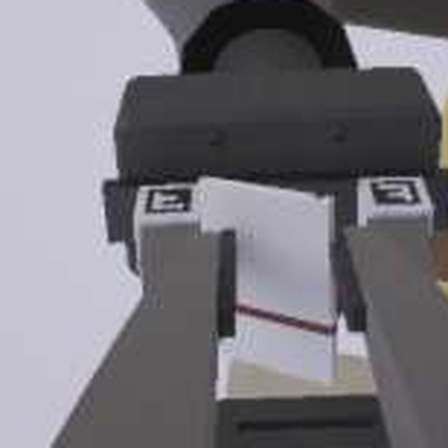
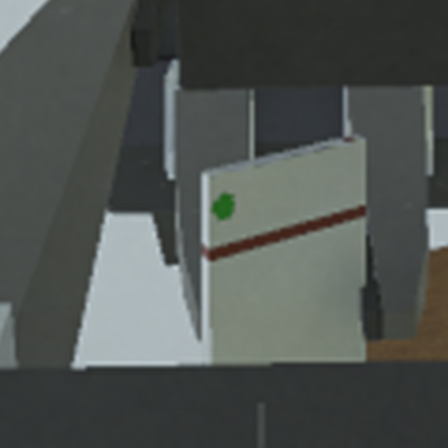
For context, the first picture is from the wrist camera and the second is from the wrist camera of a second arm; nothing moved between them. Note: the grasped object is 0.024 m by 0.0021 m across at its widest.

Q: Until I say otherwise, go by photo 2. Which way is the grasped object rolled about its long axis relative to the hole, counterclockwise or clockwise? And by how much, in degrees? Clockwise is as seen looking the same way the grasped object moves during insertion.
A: clockwise, 32°
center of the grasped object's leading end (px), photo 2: (286, 154)
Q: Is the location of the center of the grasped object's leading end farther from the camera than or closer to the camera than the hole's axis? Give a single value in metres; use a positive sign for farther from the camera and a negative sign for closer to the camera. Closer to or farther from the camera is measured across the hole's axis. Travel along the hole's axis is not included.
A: -0.0003
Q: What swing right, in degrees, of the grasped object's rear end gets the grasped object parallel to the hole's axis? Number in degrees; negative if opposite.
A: +1
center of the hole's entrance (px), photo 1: (307, 424)
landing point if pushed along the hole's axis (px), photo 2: (284, 67)
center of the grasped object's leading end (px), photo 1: (271, 366)
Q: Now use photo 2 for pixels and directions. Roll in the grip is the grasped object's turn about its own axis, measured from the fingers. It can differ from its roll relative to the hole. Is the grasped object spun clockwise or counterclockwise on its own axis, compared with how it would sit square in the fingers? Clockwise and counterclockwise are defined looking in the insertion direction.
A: clockwise
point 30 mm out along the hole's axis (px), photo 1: (304, 269)
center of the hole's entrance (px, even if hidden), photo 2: (329, 65)
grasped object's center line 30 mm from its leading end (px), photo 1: (263, 199)
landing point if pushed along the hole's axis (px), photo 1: (272, 424)
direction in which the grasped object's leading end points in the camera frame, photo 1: [0.05, 0.97, 0.25]
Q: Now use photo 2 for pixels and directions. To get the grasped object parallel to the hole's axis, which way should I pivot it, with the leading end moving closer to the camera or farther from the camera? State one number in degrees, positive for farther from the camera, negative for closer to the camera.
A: -3
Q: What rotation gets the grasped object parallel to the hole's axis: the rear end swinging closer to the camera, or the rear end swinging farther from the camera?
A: farther
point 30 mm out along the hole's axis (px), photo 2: (332, 284)
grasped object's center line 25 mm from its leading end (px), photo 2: (286, 340)
